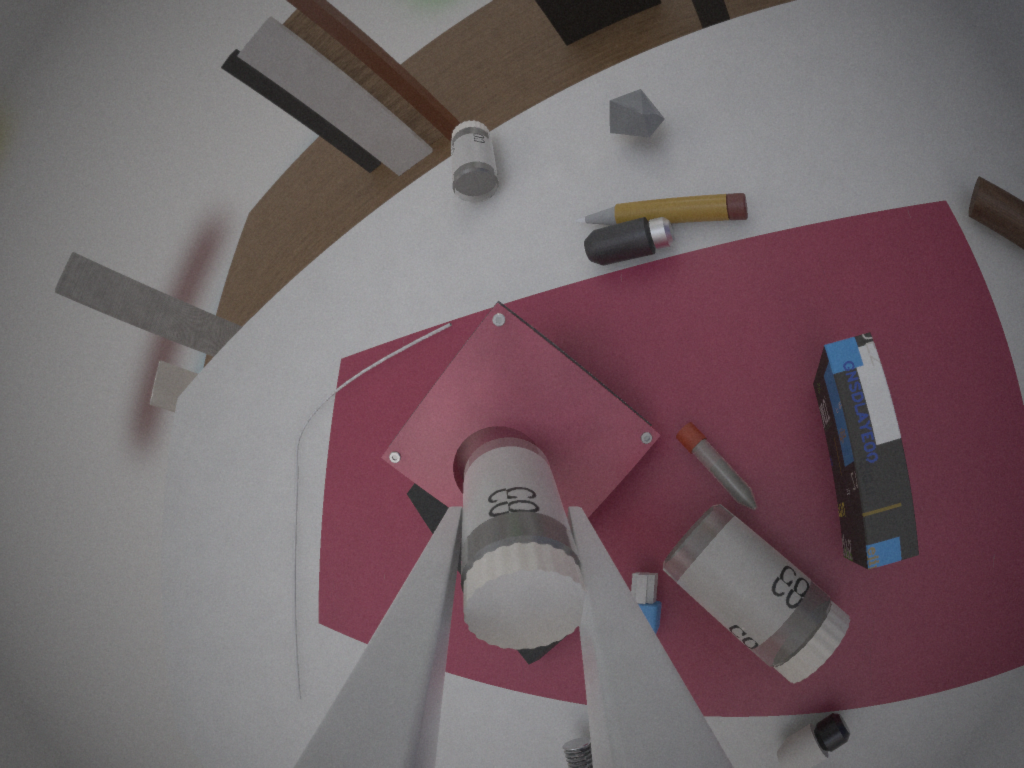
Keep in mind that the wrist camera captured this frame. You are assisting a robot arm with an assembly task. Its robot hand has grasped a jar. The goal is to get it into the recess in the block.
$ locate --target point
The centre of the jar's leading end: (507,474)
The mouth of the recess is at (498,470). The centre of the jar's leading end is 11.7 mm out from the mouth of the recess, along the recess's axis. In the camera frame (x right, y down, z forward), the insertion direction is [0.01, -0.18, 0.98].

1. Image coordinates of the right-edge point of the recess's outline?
(544,473)
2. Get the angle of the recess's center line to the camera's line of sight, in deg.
22°
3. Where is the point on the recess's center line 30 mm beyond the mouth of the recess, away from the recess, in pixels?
(496,496)
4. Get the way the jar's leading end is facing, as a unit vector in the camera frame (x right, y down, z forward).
[-0.08, -0.32, 0.95]
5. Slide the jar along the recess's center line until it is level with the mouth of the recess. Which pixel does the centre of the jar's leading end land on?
(507,465)
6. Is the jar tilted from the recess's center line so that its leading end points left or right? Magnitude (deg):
left, 5°
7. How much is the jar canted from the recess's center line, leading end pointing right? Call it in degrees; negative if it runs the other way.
-5
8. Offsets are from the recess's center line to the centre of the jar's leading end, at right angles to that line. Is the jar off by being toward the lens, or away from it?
Toward the lens, 3.1 mm.
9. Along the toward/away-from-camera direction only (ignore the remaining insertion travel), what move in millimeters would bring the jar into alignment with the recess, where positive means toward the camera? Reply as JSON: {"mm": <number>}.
{"mm": -3.1}
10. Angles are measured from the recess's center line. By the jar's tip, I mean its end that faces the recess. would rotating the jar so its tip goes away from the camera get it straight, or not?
yes
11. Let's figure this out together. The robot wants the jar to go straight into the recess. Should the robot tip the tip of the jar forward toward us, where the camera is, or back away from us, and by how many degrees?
Back away from us, 8 degrees.
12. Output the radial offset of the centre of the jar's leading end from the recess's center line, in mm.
5.1 mm
